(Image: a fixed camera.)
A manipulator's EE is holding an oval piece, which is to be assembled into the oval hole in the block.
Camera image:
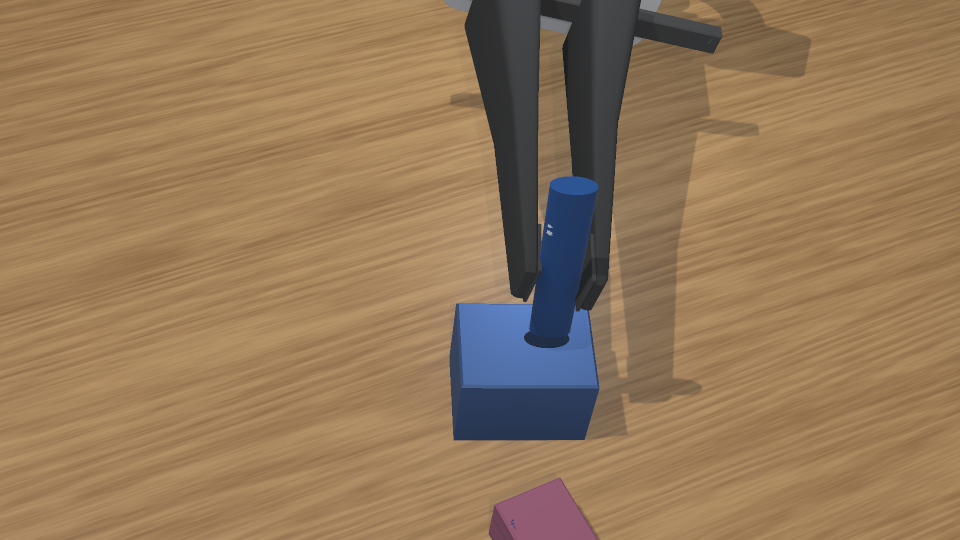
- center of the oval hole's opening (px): (546, 338)
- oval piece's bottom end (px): (549, 329)
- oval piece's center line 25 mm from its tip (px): (557, 285)
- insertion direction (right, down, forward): [-0.09, 0.63, 0.78]
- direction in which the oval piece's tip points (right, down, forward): [-0.04, 0.55, 0.83]
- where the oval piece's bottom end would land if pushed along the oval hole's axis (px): (548, 336)
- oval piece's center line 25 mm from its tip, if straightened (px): (561, 278)
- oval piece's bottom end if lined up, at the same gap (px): (548, 330)

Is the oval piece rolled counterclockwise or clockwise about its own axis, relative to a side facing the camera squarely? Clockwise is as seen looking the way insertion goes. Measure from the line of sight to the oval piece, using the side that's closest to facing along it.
counterclockwise

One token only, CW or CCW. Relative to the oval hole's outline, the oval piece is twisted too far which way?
CW

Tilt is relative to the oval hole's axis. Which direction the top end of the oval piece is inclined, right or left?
It is inclined to the left.

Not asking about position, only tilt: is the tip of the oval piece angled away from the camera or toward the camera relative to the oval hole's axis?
away

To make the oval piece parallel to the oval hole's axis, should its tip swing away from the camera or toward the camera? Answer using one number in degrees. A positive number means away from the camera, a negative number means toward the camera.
-6.0
